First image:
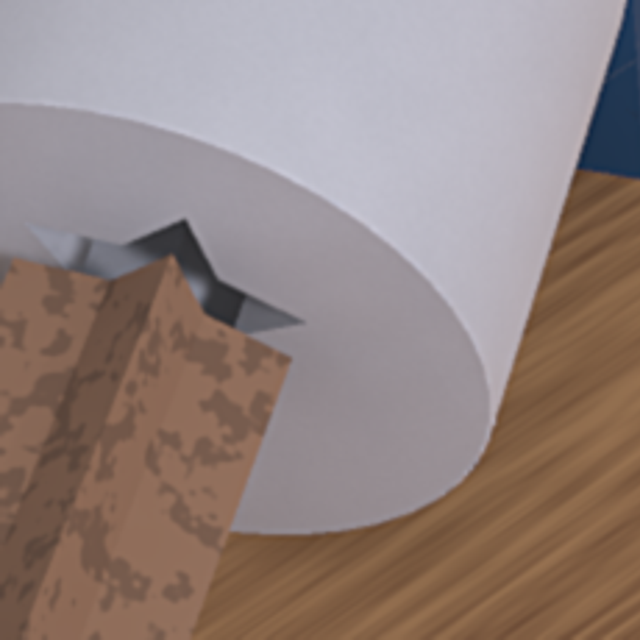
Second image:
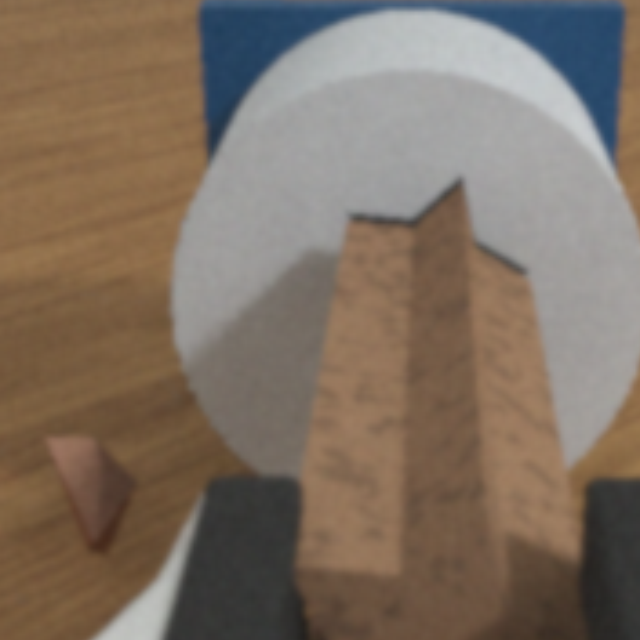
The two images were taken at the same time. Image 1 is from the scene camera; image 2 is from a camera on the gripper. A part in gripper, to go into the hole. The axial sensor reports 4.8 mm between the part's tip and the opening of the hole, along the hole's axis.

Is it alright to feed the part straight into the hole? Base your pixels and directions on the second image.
Yes. It's lined up and straight, so slide it straight in.
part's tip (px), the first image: [145, 331]
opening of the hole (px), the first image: [158, 297]
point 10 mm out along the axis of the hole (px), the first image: [131, 368]
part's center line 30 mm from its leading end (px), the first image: [58, 552]
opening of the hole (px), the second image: [429, 271]
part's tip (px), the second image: [429, 279]
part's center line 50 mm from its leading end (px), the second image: [429, 384]
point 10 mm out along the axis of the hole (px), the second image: [429, 288]
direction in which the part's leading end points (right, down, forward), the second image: [0.01, -0.48, 0.88]
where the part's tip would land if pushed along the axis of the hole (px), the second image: [429, 271]
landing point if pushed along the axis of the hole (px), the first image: [158, 297]
